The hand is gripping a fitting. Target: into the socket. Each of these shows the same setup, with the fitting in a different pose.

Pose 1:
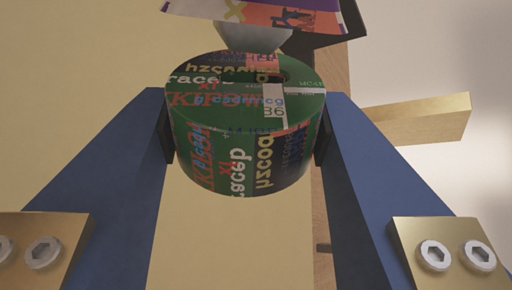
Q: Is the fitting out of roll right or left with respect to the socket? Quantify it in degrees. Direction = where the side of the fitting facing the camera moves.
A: 0 degrees

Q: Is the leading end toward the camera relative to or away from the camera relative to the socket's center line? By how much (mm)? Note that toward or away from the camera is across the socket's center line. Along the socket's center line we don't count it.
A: toward, 3.3 mm
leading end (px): (250, 51)

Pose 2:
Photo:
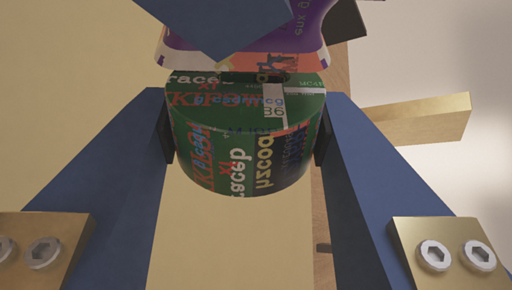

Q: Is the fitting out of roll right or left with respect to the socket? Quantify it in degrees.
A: right, 2 degrees

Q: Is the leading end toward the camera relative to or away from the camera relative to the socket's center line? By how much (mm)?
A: toward, 1.0 mm
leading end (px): (242, 69)
